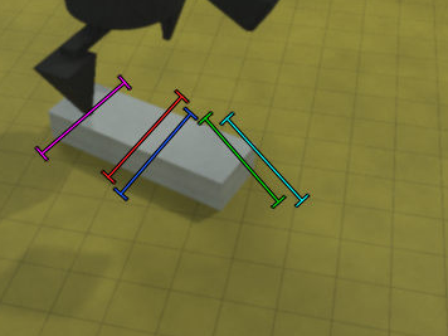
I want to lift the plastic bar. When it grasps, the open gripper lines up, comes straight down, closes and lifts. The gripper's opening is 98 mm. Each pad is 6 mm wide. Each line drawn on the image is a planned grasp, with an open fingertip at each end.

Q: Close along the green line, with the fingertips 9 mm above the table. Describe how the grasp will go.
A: It slips out as the fingers close.
